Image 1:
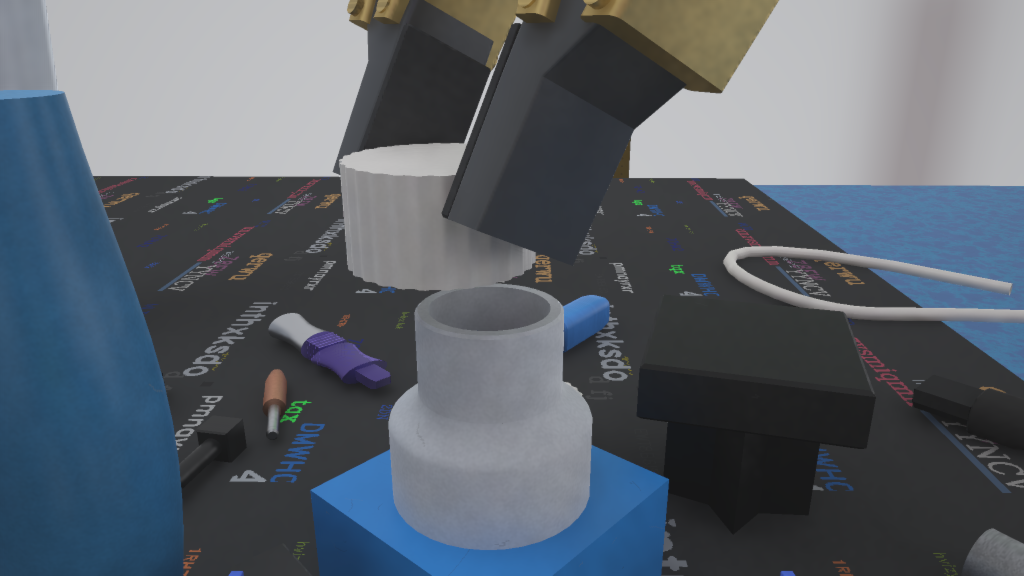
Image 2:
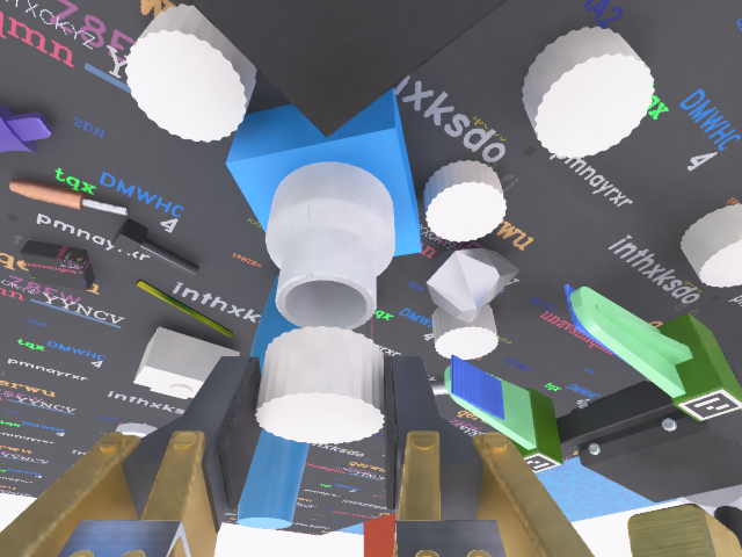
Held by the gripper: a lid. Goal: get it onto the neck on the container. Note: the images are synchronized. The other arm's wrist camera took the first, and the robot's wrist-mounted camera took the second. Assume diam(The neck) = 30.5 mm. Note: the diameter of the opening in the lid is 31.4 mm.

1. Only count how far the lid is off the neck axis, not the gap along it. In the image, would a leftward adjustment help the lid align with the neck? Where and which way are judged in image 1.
No
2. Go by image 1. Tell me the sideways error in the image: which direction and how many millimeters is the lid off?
Left, 9.1 mm
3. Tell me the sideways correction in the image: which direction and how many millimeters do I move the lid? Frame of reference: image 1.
Right, 9.1 mm
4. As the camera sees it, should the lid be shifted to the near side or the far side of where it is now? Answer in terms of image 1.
the far side
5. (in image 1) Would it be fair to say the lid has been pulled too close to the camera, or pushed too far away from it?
pulled
